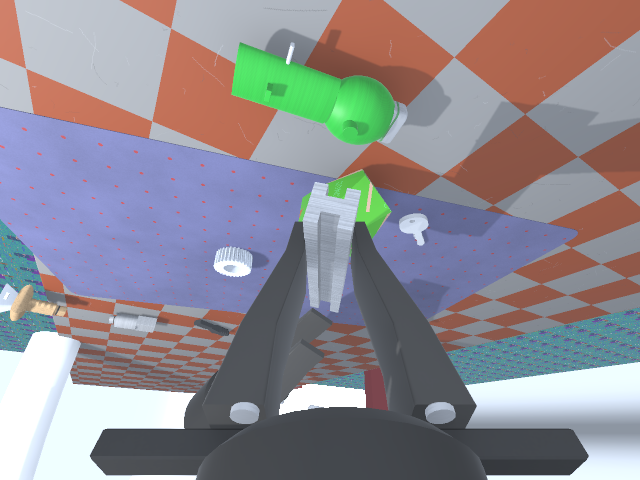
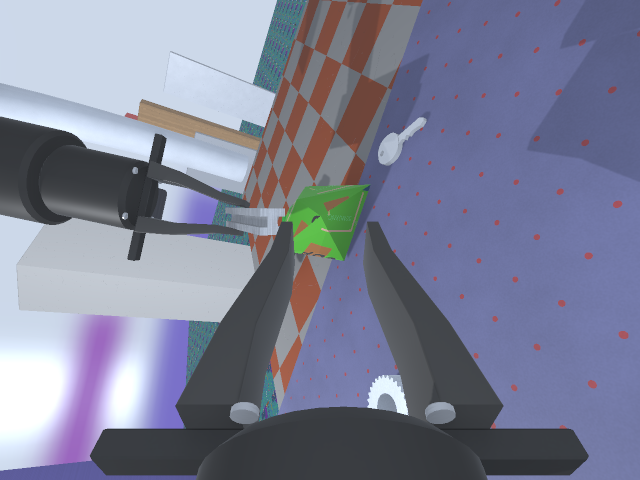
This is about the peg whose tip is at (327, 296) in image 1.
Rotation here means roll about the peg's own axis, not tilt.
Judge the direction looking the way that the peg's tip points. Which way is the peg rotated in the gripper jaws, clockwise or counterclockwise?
clockwise

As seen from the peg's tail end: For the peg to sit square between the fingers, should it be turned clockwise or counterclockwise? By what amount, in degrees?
counterclockwise, 14 degrees

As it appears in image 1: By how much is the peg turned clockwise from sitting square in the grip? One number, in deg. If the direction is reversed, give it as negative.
+14

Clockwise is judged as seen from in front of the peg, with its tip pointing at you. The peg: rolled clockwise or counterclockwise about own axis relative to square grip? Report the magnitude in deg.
counterclockwise, 14 degrees
